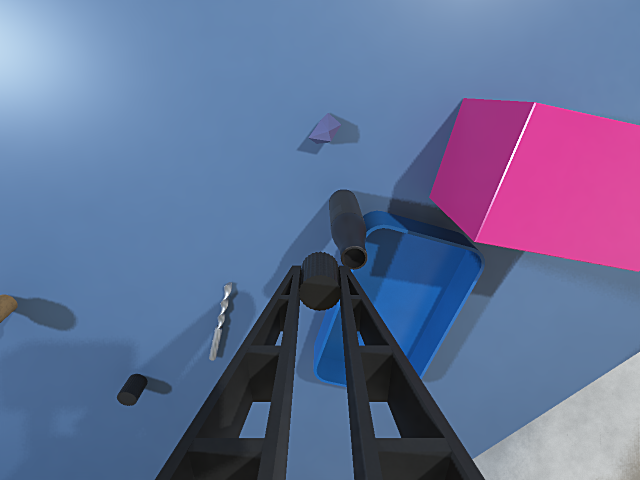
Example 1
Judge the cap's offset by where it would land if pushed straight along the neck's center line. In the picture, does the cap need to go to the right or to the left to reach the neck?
It needs to go to the right.
